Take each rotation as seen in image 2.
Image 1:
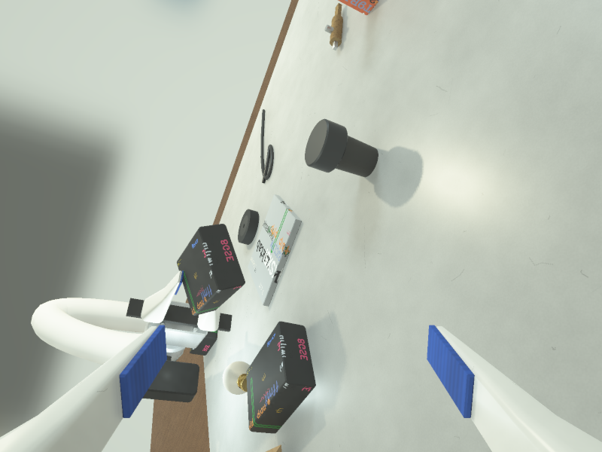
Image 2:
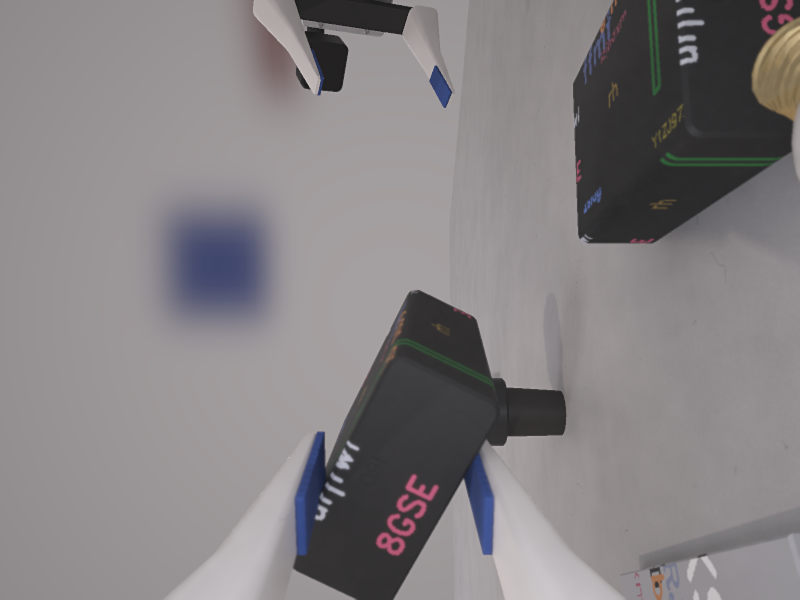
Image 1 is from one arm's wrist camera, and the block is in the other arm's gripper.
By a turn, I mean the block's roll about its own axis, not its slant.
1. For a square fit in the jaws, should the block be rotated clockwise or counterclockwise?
Counterclockwise
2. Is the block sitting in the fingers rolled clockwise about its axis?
Yes
